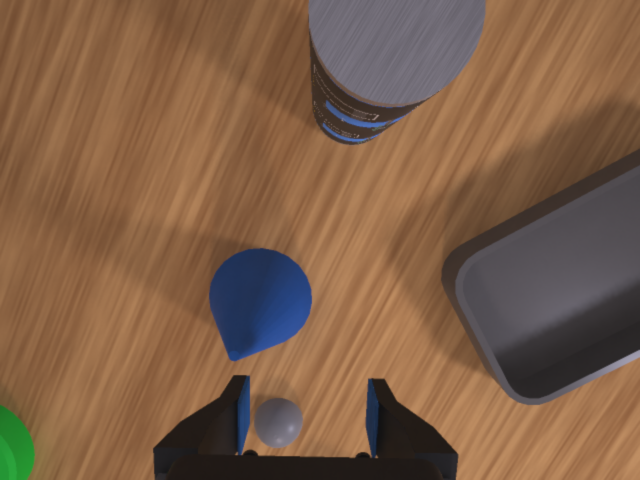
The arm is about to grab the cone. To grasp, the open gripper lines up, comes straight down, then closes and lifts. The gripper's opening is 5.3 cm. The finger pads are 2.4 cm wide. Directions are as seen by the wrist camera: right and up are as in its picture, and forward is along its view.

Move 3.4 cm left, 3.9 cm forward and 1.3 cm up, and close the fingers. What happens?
It's held firmly, and lifts cleanly.

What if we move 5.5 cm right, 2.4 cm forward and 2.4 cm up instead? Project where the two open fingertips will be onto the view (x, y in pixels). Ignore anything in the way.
(364, 332) and (465, 335)
